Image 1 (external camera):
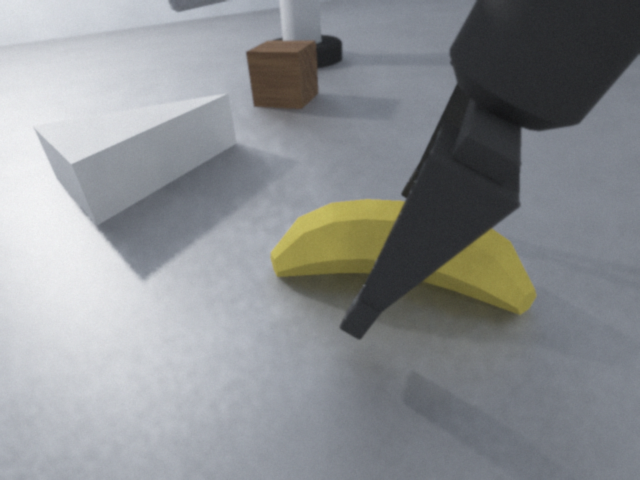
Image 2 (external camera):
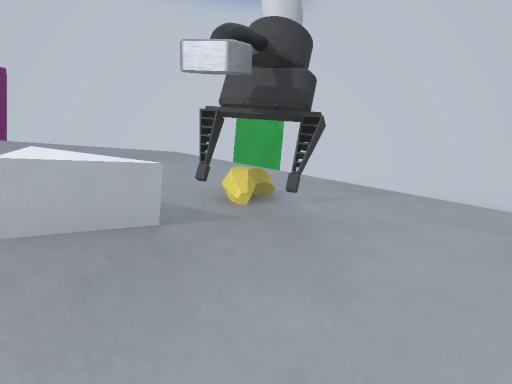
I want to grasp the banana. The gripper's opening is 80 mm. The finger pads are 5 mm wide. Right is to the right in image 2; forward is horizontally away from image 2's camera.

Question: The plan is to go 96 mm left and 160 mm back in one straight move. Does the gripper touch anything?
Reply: Yes
